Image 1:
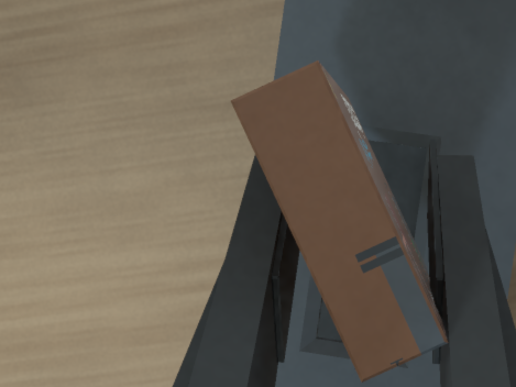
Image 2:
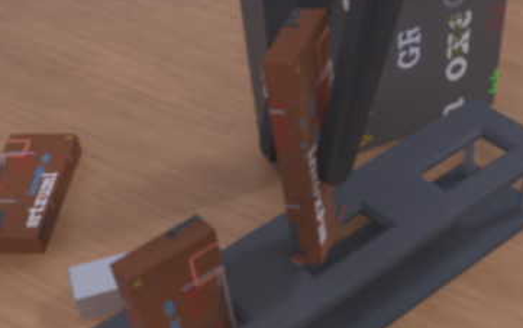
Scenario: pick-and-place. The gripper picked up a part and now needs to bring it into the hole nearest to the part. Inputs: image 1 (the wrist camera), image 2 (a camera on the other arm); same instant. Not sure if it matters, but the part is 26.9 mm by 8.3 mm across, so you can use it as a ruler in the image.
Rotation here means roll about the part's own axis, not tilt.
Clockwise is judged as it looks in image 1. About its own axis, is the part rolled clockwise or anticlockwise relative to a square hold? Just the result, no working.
anticlockwise
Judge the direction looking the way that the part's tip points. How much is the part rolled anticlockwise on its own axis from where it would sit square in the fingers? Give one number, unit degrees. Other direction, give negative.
25
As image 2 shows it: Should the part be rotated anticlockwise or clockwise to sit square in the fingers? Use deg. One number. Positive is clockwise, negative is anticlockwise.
25
